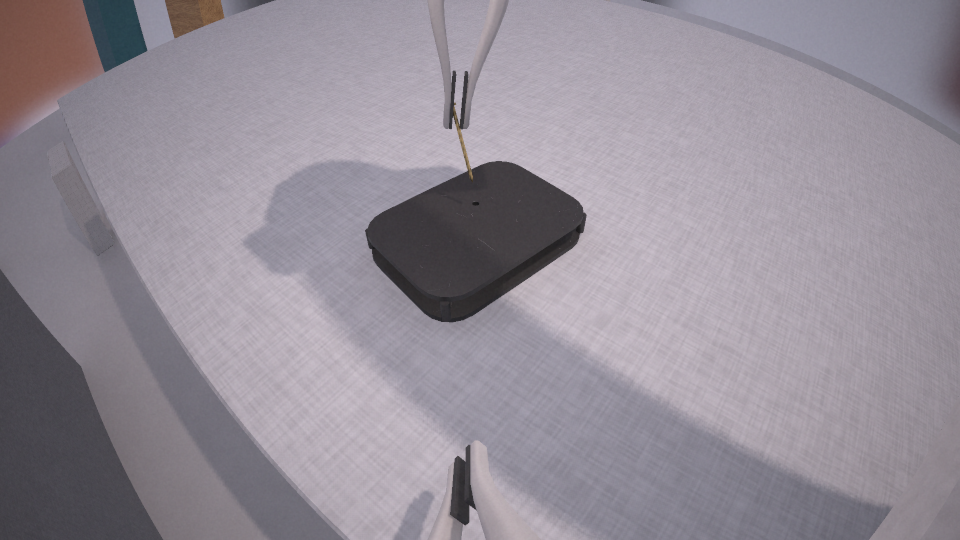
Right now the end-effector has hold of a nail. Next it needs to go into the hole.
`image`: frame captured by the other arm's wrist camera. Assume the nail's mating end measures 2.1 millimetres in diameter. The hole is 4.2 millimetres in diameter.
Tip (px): x=472, y=182
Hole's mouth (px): x=475, y=203
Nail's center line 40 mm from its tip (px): x=455, y=117
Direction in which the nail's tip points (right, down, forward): [0.24, 0.86, 0.46]
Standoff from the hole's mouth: 17.2 mm
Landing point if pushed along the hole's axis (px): x=473, y=206
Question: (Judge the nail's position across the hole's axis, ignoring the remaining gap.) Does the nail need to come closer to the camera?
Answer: No.
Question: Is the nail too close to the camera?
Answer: Yes.
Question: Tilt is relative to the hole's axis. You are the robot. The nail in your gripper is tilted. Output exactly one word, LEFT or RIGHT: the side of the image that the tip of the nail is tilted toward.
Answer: RIGHT
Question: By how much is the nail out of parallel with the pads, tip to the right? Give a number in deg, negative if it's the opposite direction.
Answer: 17
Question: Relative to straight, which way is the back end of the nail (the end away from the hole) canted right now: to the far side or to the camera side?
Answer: Far side
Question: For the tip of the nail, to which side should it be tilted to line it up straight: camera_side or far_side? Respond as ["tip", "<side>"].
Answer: ["tip", "far_side"]
